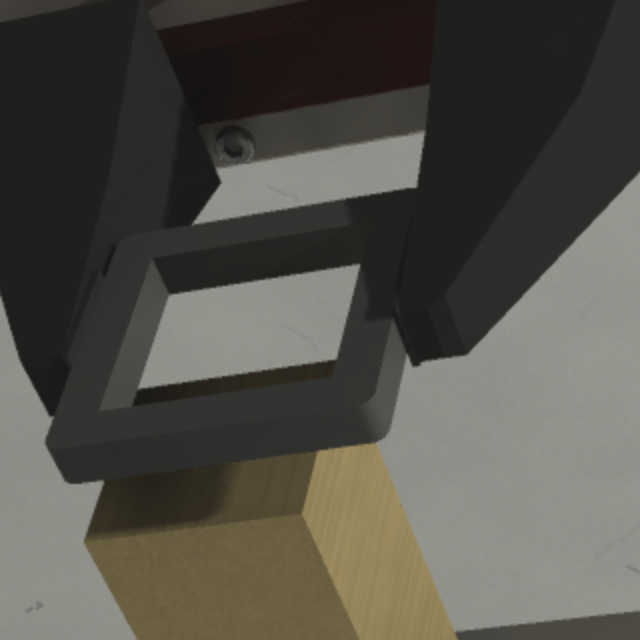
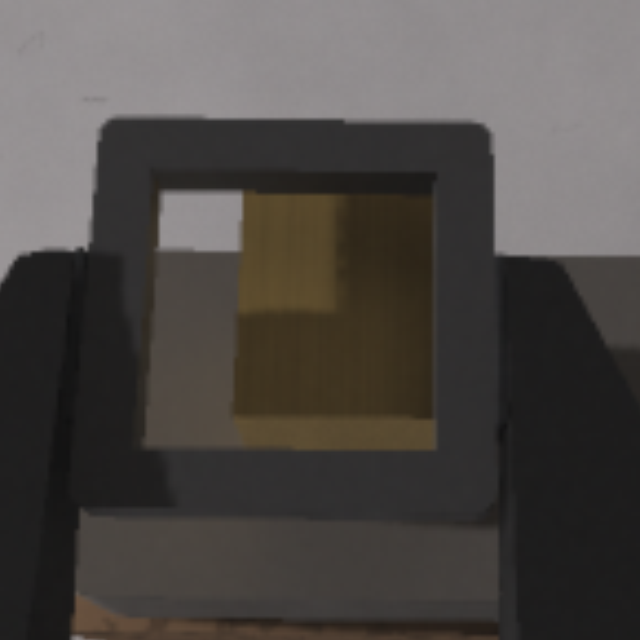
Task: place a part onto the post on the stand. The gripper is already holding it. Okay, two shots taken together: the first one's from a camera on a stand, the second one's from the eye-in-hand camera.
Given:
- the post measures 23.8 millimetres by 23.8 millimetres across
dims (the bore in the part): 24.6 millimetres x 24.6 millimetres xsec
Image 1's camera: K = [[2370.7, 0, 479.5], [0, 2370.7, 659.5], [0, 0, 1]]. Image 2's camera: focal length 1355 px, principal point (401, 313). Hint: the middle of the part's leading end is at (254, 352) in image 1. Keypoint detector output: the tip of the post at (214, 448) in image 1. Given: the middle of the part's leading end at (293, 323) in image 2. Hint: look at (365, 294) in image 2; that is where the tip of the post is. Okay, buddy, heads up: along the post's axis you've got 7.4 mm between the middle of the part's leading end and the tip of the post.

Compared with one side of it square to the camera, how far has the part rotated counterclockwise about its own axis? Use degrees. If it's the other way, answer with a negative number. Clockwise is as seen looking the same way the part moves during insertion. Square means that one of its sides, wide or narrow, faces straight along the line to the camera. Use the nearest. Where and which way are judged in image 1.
-25
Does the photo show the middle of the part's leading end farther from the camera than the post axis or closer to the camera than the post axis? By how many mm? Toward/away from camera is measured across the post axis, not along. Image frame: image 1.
Farther, 2.1 mm
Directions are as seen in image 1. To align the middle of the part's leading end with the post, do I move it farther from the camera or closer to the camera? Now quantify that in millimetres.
Closer, 2.1 mm
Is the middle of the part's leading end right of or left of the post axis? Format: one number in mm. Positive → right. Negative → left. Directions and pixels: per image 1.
7.9
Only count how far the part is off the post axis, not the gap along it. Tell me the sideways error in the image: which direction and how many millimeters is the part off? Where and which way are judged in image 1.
Right, 7.9 mm
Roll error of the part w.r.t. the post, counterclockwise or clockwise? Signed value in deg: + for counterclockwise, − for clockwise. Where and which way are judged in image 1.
0
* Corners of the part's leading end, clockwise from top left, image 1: (137, 273), (437, 223), (388, 443), (61, 488)
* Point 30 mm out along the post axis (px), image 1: (102, 215)
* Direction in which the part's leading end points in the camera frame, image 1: [0.28, 0.68, 0.68]
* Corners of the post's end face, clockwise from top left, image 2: (243, 176), (490, 179), (493, 419), (232, 415)
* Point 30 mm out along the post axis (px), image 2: (362, 159)
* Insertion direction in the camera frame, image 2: [-0.02, 0.31, 0.95]
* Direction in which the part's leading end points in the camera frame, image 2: [-0.02, 0.31, 0.95]
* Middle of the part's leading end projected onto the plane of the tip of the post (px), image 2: (298, 347)
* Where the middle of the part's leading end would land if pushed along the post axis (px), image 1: (278, 406)
